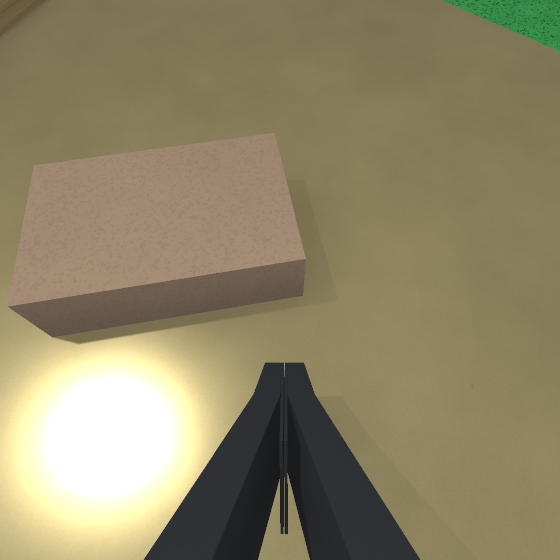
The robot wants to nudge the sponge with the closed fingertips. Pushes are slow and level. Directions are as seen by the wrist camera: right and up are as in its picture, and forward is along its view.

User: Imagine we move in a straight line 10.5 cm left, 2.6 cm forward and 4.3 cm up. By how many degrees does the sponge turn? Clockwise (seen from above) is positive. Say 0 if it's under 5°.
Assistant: 21

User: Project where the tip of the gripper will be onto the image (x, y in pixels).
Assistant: (10, 266)

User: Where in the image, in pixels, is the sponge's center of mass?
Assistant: (168, 230)

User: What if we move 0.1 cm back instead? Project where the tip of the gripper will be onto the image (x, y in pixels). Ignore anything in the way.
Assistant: (284, 398)

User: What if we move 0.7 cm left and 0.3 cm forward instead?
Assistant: (263, 394)

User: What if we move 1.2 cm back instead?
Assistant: (285, 412)
